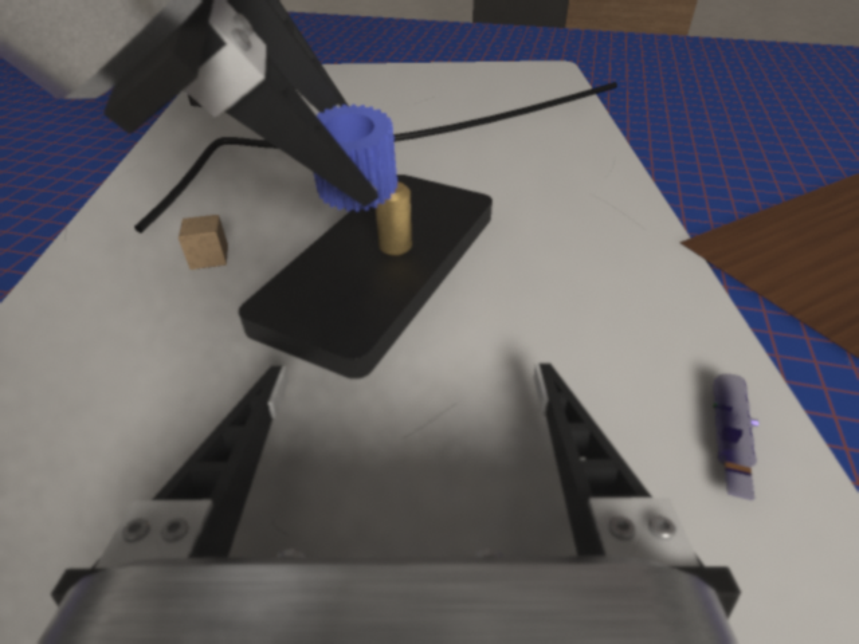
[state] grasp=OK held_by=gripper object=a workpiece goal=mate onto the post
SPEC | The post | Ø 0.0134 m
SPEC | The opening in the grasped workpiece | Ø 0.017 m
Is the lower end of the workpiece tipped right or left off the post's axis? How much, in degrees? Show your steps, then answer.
Lower end at (357, 185)
20 mm back along its center line: (350, 136)
If it were straight, that would be at (351, 132)
The difference has a component of 1.7 px left
At about 2.97 px/mm, that's 1.7 / 2.97 = 0.6 mm
Its back end leans asin(0.6 / 20) = 2° that way, so its lower end points right
Answer: right, 2 deg
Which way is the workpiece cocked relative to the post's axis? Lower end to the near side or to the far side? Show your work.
If it were straight, the workpiece would be seen about 62° from end-on
It's seen about 54° from end-on
Its back end leans 62 - 54 = 8° to the near side, so its lower end points to the far side
Answer: far side
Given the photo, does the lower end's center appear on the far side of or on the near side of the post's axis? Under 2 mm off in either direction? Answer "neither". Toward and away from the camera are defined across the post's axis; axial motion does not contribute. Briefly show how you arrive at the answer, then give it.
Lower end at (357, 185), post at (391, 187)
Gap along the axis ≈ 3.4 mm
Pushed straight on, it lands at (358, 193)
Its miss has a component of 4.3 px to the near side
Scale that way ≈ 1.34 px/mm
Offset = 4.3 / 1.34 = 3.2 mm
Answer: near side
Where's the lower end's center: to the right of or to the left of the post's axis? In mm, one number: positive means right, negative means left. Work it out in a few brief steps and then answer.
Lower end at (357, 185), post at (391, 187)
Gap along the axis ≈ 3.4 mm
Pushed straight on, it lands at (358, 193)
Its miss has a component of 34.0 px left
Scale that way ≈ 2.69 px/mm
Offset = 34.0 / 2.69 = 12.6 mm
Answer: -12.6
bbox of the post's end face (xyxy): [379, 181, 404, 193]
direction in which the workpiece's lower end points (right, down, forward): [0.02, 0.63, 0.78]
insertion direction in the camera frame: [0.01, 0.73, 0.68]
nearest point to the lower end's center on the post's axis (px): (391, 179)
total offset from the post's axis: 13.1 mm
